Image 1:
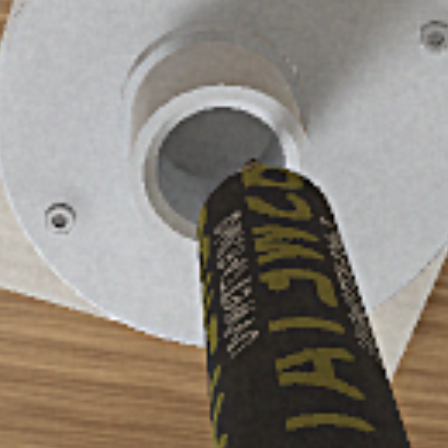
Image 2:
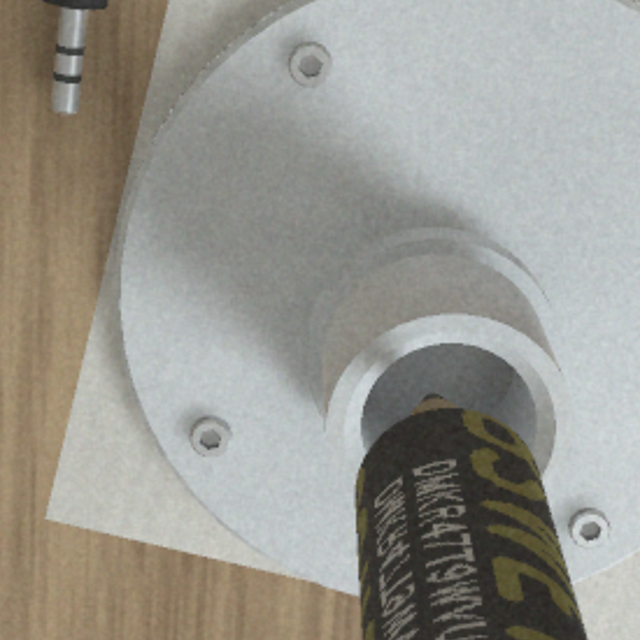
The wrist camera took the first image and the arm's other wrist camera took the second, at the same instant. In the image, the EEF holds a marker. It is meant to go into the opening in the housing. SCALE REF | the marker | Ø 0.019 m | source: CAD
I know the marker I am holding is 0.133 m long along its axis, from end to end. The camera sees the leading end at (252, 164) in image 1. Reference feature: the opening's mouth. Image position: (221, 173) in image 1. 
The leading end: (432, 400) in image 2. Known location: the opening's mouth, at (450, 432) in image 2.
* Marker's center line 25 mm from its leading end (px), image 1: (265, 229)
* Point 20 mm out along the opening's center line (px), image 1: (230, 225)
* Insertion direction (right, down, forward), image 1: [0.00, -0.32, 0.95]
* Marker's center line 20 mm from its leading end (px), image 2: (444, 471)
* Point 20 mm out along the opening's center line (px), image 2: (466, 502)
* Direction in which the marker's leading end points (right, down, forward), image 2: [0.01, -0.33, 0.94]
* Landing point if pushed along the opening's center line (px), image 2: (431, 395)
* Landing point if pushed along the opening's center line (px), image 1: (251, 161)
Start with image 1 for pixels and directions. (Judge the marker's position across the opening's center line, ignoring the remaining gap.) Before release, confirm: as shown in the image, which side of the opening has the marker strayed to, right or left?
Right
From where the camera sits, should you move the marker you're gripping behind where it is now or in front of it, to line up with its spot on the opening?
Behind
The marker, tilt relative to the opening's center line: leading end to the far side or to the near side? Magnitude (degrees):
0.9° to the far side
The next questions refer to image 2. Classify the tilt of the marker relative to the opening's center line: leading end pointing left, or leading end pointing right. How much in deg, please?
0.9° right
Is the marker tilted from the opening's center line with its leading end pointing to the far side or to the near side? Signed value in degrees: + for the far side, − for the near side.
-0.6
